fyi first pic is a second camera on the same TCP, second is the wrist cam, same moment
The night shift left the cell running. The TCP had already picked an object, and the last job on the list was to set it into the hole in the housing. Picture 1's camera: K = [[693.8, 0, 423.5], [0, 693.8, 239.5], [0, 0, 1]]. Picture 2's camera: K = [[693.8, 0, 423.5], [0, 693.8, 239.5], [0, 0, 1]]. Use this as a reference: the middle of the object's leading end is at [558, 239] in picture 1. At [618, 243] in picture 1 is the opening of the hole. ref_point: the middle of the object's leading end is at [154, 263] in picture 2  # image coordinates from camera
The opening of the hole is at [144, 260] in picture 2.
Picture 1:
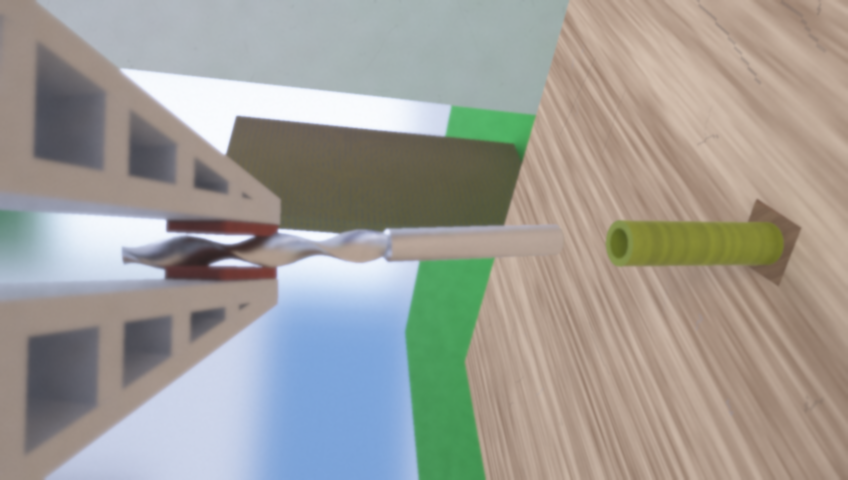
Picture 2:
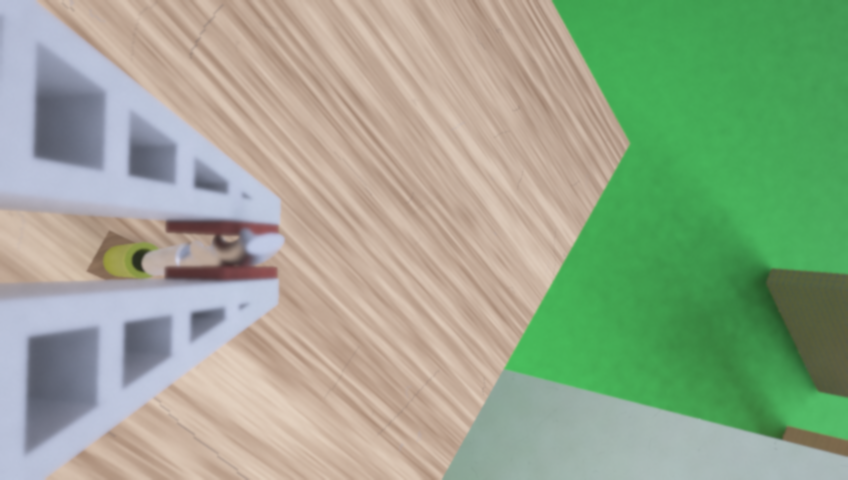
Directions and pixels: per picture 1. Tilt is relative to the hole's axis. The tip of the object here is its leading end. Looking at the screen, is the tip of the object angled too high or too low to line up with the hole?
Too high

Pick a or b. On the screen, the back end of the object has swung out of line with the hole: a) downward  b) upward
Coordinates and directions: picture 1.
a

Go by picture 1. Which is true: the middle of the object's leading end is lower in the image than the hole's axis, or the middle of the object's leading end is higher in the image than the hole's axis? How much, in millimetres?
1 mm higher

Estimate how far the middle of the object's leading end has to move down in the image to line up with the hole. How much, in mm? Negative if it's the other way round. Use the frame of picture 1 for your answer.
1

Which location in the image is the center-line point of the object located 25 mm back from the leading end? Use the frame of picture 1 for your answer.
[428, 244]

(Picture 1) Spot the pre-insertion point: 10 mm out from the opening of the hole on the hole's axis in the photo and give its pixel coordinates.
[572, 243]

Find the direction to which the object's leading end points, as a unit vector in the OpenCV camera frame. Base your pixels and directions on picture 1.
[0.95, -0.03, 0.32]

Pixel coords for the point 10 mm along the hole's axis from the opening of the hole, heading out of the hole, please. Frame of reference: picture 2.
[152, 260]

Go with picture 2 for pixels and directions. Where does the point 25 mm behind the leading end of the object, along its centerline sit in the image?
[181, 258]

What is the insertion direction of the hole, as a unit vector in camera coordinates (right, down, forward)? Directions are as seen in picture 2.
[-0.54, 0.03, 0.84]

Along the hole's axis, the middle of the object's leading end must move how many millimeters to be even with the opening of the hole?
13 mm

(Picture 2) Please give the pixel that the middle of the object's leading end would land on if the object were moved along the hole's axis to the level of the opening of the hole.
[143, 263]

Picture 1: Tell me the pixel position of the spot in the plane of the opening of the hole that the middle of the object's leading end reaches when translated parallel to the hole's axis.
[619, 239]
